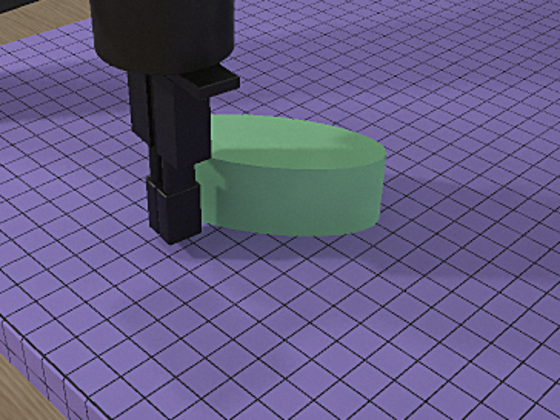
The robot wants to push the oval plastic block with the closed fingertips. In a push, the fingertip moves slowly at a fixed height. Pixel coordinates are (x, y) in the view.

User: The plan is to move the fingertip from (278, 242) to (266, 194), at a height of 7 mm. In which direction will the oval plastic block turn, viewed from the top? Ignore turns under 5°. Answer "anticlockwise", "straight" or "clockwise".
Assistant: straight
